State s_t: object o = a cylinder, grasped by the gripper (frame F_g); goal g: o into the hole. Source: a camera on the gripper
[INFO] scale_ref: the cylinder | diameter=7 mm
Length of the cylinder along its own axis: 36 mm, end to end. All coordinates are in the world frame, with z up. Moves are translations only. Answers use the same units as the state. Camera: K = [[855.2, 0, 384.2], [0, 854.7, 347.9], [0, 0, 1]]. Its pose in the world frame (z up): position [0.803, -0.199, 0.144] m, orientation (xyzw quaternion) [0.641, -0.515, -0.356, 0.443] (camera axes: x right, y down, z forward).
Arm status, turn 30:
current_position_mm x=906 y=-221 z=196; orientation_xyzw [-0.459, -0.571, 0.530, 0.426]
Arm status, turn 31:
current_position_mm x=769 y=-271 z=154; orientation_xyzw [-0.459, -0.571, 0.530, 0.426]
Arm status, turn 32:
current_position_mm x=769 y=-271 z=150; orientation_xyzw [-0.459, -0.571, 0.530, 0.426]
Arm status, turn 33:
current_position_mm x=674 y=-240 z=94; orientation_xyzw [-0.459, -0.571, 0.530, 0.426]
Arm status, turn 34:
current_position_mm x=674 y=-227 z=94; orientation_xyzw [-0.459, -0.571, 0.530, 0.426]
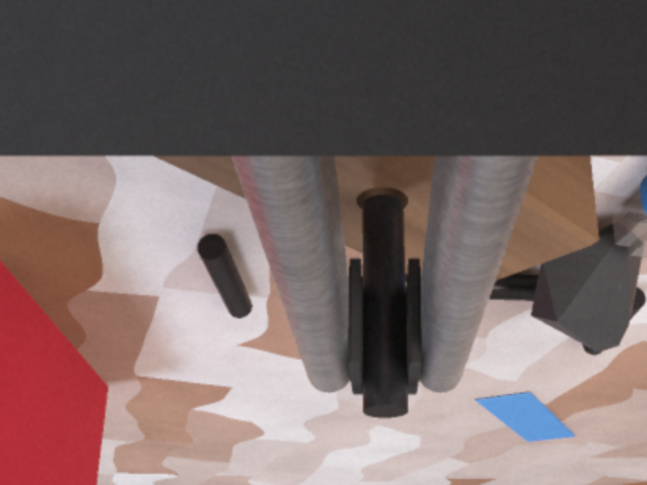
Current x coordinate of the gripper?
674

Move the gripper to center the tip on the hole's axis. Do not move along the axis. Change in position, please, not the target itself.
x=-5 y=-1 z=0
